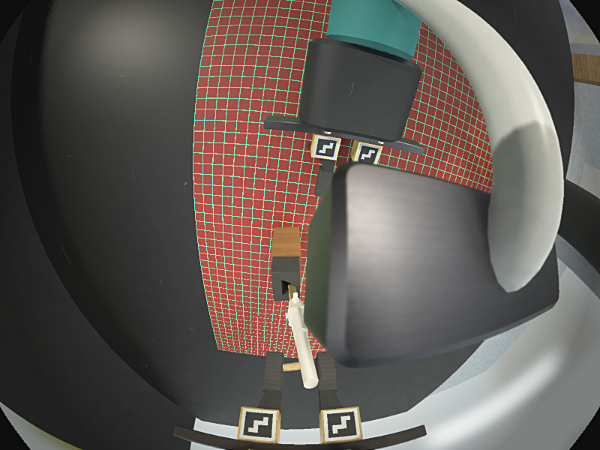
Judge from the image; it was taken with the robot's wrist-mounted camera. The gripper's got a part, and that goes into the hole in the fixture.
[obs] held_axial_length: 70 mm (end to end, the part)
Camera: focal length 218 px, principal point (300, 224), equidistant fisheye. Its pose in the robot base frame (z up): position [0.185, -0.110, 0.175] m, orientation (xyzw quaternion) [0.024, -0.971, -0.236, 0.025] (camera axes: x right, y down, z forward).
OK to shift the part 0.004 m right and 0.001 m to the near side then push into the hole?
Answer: Not yet. That move goes the wrong way. Tilt the part's tail end 7 degrees left, pivoting on its leading end. Move the part 0.004 m left and 0.001 m to the near side. Then slide it straight in.
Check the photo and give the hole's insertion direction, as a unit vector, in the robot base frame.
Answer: [0.00, 0.00, -1.00]
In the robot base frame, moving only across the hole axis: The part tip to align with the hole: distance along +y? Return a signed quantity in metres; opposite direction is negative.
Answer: -0.001
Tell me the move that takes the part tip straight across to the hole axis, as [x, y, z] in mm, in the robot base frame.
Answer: [4.1, -0.5, 0.0]
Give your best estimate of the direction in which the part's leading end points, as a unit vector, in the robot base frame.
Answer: [0.12, 0.01, -0.99]
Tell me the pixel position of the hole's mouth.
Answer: (286, 287)
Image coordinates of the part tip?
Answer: (291, 290)
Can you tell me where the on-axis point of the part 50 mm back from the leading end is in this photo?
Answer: (304, 351)
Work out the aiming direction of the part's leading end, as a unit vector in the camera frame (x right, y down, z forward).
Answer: [-0.16, -0.45, 0.88]
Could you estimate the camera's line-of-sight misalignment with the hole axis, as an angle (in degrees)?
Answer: 44 degrees
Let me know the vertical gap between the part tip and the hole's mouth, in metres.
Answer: 0.002 m
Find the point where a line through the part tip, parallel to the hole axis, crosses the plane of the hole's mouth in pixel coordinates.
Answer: (291, 288)
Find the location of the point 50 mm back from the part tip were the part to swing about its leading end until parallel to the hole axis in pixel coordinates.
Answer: (292, 352)
